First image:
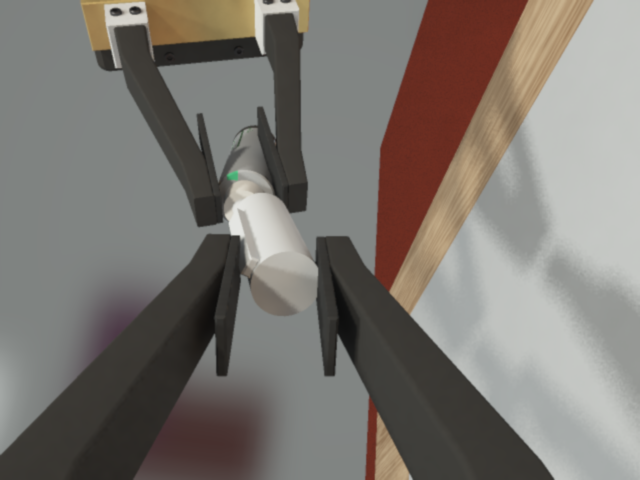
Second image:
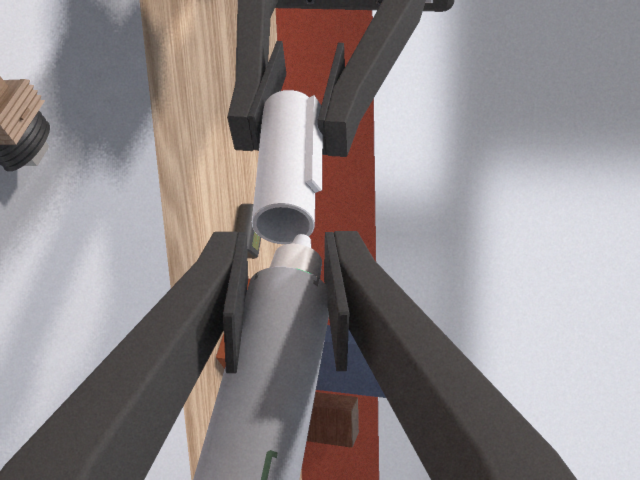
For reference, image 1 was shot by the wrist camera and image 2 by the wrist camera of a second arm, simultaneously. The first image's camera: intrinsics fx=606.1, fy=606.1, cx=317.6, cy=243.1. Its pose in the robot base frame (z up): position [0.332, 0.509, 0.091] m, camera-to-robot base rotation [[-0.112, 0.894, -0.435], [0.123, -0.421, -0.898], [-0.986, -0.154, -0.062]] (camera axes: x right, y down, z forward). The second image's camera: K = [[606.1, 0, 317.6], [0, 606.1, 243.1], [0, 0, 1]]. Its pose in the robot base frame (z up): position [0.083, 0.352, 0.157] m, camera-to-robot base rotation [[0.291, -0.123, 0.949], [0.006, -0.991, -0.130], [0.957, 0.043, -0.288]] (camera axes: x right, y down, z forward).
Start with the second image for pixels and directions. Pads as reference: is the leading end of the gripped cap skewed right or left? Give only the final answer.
right
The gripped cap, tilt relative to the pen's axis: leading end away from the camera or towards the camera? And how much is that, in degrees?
towards, 3°
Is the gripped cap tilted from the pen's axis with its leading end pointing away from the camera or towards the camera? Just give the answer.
towards
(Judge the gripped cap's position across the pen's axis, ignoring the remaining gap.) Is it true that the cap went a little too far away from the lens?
Yes
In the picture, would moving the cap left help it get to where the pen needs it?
No
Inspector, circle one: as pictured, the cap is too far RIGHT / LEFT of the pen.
Left
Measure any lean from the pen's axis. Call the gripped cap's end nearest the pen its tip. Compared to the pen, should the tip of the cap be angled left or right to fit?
Left.
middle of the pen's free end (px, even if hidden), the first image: x=241, y=215
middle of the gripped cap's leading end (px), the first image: x=261, y=218
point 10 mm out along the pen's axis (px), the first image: x=239, y=225
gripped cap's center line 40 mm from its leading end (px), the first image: x=280, y=268
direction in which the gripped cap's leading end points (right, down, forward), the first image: [-0.21, -0.36, 0.91]
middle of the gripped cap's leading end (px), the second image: x=283, y=225
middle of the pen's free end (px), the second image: x=302, y=239
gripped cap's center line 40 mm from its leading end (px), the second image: x=288, y=131
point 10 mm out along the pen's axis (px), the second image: x=309, y=212
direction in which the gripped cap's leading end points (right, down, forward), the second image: [-0.01, 0.78, -0.63]
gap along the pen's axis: 4 mm
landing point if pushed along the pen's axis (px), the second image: x=280, y=236
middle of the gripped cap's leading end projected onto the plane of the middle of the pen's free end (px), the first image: x=261, y=214
